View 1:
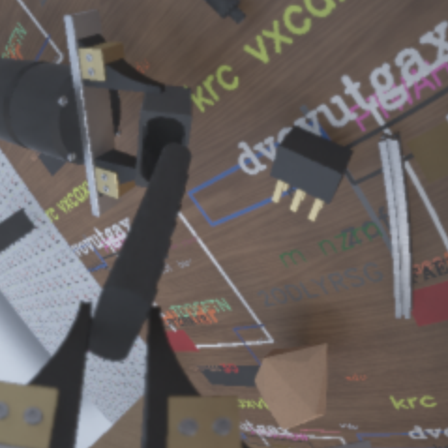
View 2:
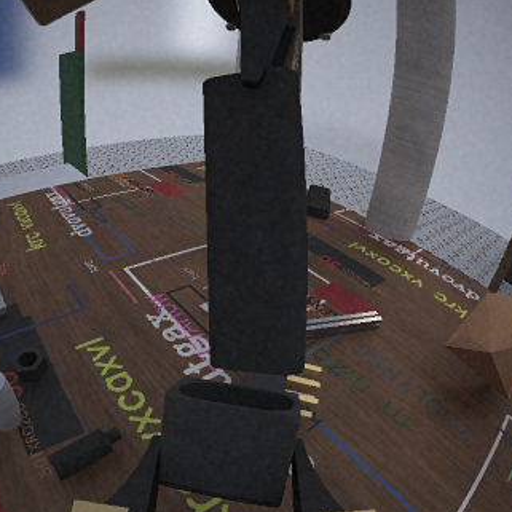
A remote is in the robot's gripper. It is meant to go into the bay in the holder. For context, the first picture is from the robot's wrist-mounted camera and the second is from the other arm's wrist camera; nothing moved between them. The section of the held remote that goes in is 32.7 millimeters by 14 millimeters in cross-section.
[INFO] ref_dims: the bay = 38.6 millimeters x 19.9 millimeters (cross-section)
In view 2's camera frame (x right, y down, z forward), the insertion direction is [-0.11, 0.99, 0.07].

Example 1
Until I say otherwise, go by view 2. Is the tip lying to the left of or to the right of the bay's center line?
Right
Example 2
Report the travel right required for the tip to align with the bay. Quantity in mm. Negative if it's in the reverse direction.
-6
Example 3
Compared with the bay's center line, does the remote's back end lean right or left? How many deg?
7 degrees left
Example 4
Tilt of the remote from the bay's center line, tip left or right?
Right
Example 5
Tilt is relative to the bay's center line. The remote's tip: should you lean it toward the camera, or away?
toward
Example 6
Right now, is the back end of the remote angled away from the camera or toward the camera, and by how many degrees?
Toward the camera, 6 degrees
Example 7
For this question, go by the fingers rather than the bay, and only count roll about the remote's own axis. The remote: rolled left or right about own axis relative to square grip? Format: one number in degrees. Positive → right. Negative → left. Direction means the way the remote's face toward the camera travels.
-11
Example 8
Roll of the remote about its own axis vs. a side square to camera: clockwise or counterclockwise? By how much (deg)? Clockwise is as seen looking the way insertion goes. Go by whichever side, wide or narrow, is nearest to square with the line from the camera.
15 degrees clockwise
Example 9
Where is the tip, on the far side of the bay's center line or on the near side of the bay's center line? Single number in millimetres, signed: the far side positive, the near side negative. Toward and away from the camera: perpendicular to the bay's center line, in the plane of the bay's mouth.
+5
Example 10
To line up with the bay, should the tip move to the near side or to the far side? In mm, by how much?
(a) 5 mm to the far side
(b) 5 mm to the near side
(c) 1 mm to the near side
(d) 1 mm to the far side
b
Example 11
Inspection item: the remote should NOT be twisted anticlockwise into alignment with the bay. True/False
False
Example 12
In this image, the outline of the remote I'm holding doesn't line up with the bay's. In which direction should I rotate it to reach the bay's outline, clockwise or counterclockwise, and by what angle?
Counterclockwise, 10°.
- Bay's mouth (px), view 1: (162, 153)
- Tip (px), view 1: (170, 174)
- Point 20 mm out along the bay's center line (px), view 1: (159, 176)
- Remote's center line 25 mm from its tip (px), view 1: (161, 201)
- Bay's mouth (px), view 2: (236, 394)
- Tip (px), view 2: (256, 365)
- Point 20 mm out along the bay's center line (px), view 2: (243, 336)
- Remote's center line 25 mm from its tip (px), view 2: (257, 292)
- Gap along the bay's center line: 10 mm
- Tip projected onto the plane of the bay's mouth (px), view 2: (252, 392)
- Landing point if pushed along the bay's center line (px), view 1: (171, 163)
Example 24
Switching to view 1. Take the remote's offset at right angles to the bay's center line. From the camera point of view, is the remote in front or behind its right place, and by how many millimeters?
Behind, 5 mm
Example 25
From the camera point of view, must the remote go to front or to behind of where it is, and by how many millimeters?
To front, 5 mm
